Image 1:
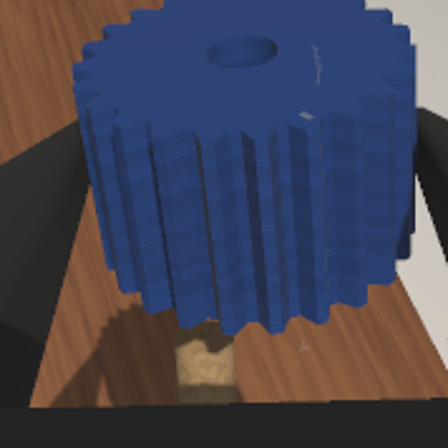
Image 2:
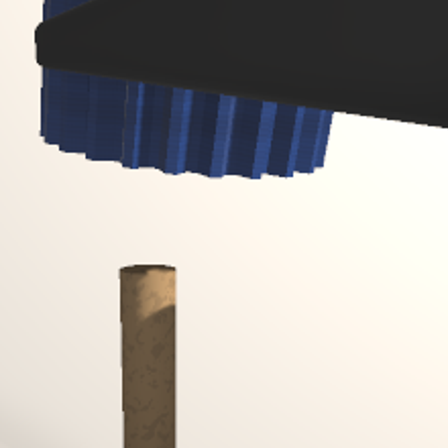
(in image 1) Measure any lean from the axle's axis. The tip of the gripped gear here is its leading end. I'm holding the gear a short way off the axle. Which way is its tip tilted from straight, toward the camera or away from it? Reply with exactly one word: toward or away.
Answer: away

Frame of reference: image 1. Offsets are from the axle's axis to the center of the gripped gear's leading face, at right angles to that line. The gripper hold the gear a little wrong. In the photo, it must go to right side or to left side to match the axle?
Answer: Left side

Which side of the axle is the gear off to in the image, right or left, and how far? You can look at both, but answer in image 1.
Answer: Right, 6.9 mm

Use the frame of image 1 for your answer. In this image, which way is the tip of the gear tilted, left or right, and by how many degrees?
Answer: Right, 3 degrees

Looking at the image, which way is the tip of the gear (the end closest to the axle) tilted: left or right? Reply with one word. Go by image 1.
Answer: right

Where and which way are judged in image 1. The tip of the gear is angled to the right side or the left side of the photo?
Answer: It is angled to the right side.
